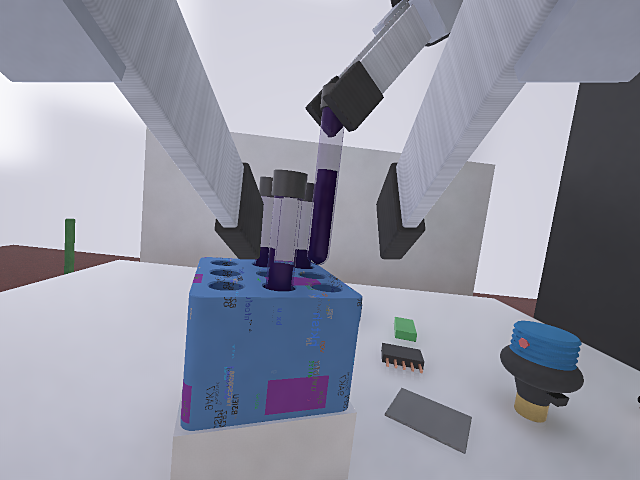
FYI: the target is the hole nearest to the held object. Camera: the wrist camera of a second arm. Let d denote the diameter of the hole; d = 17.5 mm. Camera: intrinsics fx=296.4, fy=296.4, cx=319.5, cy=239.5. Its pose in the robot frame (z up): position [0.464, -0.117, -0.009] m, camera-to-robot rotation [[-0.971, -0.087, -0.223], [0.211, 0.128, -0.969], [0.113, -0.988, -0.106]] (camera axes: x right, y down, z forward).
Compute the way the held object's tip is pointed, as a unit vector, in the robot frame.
[0.00, 0.00, -1.00]
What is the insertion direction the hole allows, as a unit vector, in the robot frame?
[0.00, 0.00, -1.00]
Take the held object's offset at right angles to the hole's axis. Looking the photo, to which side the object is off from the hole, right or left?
Right
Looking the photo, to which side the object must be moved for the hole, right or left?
Left
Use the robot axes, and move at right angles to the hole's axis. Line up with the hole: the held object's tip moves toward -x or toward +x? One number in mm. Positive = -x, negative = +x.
-1.7
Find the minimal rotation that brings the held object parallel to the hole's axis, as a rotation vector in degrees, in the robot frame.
[0, 0, 0]
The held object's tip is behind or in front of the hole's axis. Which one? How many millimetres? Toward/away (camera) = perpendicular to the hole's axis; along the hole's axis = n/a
Can't tell exactly from this view: somewhere between 11.0 mm in front and 1.0 mm behind. I'd look again from closer, or from another side.
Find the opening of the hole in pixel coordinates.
x=312, y=275
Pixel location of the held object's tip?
x=316, y=264
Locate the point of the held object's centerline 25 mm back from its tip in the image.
x=321, y=226
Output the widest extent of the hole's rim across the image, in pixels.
26 px
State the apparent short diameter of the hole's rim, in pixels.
6 px
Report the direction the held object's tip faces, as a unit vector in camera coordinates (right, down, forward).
[-0.11, 0.99, 0.11]
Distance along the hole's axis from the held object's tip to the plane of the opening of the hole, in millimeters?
7.6 mm
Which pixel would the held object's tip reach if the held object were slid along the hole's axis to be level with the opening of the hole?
x=315, y=276
